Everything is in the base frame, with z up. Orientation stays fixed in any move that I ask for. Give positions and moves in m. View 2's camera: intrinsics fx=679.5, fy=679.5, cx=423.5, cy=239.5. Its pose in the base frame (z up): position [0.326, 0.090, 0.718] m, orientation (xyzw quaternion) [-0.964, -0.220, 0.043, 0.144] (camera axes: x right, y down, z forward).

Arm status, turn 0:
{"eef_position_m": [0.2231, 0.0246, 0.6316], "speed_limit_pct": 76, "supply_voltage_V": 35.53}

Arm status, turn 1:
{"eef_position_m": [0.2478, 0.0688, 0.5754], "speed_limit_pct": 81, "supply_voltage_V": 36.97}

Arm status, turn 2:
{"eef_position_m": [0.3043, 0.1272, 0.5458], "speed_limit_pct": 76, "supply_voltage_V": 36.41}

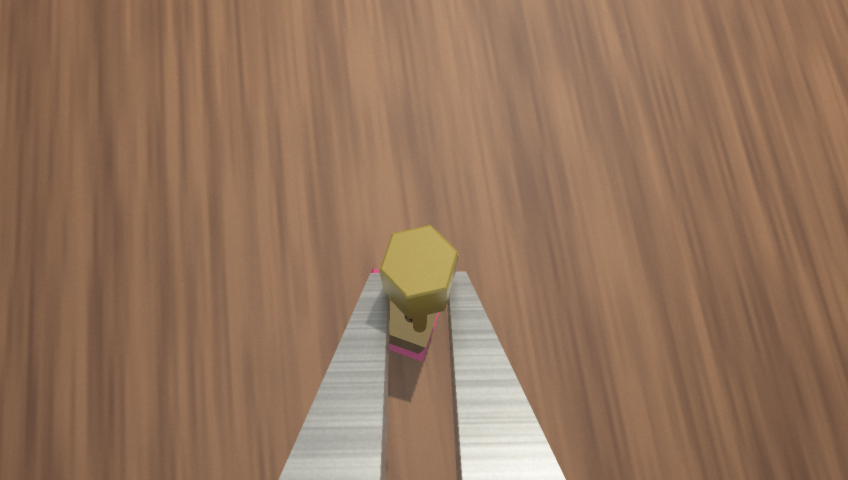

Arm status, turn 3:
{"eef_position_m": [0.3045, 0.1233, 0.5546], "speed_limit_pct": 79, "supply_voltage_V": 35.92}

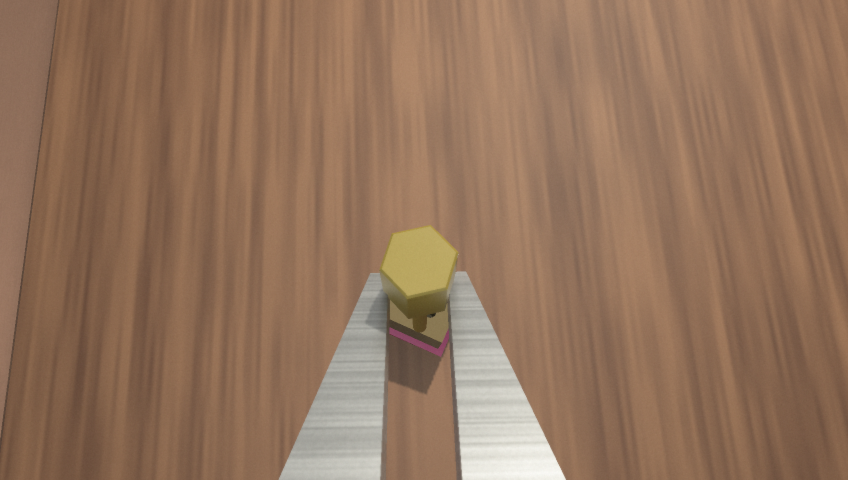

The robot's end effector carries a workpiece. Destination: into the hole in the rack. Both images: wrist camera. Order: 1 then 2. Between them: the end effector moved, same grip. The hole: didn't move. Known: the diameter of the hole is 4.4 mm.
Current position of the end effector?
[0.3045, 0.1233, 0.5546]
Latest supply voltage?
35.92 V
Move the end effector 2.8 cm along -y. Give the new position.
[0.3045, 0.0953, 0.5546]
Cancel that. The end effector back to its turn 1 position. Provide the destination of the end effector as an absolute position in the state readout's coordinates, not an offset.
[0.2478, 0.0688, 0.5754]
